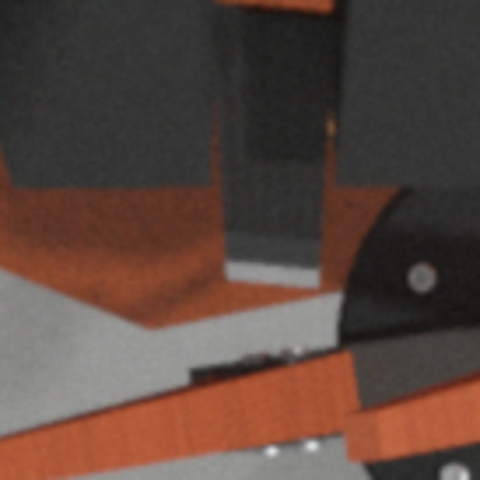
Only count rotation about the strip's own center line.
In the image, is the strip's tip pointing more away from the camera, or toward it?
away

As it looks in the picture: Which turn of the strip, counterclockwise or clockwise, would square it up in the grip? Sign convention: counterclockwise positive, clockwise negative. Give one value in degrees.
6
